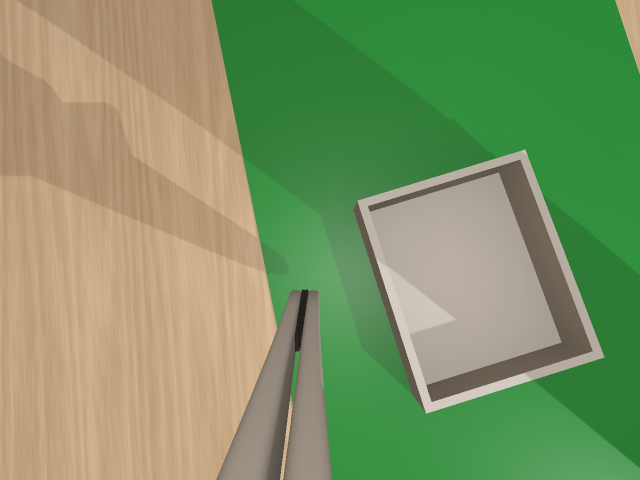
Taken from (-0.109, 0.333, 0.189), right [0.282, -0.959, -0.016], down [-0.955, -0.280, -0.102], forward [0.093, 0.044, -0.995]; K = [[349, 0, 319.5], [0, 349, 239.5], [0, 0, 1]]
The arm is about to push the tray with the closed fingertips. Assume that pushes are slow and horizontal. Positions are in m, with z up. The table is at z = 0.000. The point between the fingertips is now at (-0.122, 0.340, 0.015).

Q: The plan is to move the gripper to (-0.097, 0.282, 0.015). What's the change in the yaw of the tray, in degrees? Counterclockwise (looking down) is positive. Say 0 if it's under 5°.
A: 0

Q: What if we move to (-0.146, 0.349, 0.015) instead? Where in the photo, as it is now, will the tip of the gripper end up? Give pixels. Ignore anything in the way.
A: (274, 339)

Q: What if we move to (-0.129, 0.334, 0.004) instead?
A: (314, 310)
